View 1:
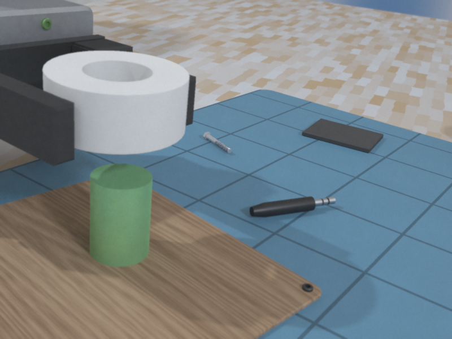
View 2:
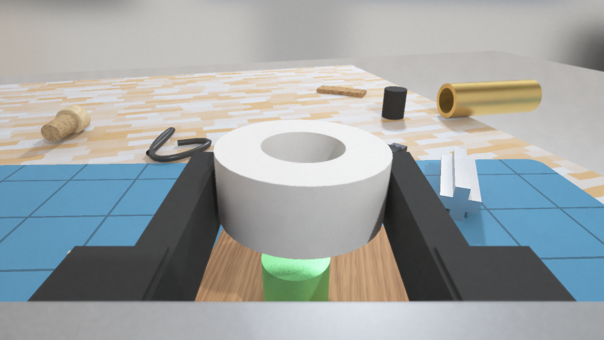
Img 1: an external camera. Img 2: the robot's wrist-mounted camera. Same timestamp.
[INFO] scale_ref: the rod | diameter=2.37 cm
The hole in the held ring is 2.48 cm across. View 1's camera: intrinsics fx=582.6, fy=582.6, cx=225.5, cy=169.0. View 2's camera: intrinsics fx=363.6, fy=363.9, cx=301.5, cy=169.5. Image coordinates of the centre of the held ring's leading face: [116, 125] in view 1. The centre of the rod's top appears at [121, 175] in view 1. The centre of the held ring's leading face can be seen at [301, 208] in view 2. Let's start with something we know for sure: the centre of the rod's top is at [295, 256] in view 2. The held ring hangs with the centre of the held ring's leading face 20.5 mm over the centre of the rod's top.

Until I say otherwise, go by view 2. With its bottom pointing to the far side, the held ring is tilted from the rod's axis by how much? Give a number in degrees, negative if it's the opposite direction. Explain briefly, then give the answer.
If it were straight, the held ring would be seen about 57° from end-on
It's seen about 59° from end-on
Its rear end leans 59 - 57 = 2° to the far side, so its bottom points to the near side
=> -2

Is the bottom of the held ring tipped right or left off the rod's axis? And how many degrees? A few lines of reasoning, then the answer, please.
Bottom at [301, 208]
20 mm back along its center line: [303, 149]
If it were straight, that would be at [301, 149]
The difference has a component of 1.8 px right
At about 3.44 px/mm, that's 1.8 / 3.44 = 0.5 mm
Its rear end leans asin(0.5 / 20) = 1° that way, so its bottom points left
=> Left, 1°

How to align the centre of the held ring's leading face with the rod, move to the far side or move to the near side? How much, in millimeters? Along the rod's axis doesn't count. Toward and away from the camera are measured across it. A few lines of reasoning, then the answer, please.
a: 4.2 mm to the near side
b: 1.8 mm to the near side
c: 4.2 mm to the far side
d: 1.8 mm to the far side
View 2: bottom at [301, 208], rod at [295, 256]
View 1: bottom at [116, 125], rod at [121, 175]
Let g be the gap along the axis, d the offset away from view 2's camera, and s the offset to the right in view 2
s ≈ 1.7 mm
In view 2 it looks 14.7 mm out along the axis: 0.77 g + 0.64 d - 0.01 s = 14.7
In view 1 it looks 18.6 mm out along the axis: 0.9 g - 0.31 d - 0.29 s = 18.6
Solving: g = 20.6 mm, d = -1.8 mm
=> d

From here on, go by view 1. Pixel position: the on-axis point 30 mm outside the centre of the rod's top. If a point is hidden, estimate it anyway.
[123, 101]

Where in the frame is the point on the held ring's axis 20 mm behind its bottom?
[117, 73]

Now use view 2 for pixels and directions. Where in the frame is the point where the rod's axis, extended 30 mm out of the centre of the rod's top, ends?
[295, 179]

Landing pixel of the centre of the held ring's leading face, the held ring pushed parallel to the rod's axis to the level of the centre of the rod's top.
[300, 259]

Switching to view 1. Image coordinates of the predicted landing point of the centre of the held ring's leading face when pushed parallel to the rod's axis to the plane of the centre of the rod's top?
[115, 175]
